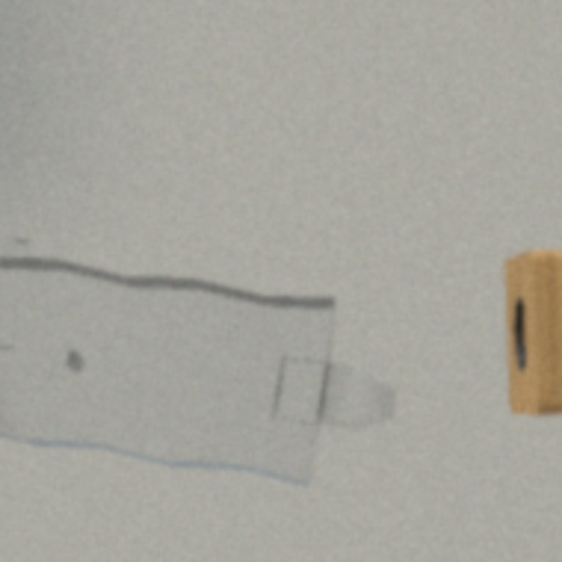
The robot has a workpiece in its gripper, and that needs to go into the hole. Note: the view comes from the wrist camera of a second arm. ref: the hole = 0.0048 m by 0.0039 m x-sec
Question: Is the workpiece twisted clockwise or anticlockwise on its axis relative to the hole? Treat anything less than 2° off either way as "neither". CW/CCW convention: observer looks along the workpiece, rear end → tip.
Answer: Anticlockwise
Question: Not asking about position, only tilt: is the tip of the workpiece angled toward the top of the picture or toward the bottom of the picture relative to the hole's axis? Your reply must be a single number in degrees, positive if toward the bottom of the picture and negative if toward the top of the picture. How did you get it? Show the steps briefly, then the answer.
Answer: Tip at (394, 404)
20 mm back along its center line: (99, 361)
If it were straight, that would be at (91, 414)
The difference has a component of 52.6 px toward the top of the picture
At about 15.04 px/mm, that's 52.6 / 15.04 = 3.5 mm
Its rear end leans asin(3.5 / 20) = 10° that way, so its tip points toward the bottom of the picture
Final answer: +10
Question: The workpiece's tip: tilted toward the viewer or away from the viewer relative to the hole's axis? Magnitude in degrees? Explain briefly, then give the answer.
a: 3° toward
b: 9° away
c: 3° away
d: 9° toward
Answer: If it were straight, the workpiece would be seen about 83° from end-on
It's seen about 92° from end-on
Its rear end leans 92 - 83 = 9° away from the viewer, so its tip points toward the viewer
Final answer: d
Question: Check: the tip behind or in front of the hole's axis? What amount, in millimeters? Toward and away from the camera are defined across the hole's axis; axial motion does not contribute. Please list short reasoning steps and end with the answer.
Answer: Tip at (394, 404), hole at (520, 334)
Gap along the axis ≈ 8.3 mm
Pushed straight in, it lands at (520, 400)
Its miss has a component of 2.8 px away from the viewer
Scale that way ≈ 2.74 px/mm
Offset = 2.8 / 2.74 = 1.0 mm
Final answer: 1.0 mm behind
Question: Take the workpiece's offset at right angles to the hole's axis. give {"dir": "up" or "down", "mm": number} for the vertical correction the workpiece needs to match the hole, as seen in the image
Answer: {"dir": "up", "mm": 4.3}
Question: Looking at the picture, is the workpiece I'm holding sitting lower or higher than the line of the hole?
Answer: lower
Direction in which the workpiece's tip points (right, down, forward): [0.98, 0.14, -0.12]
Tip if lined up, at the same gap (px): (394, 338)
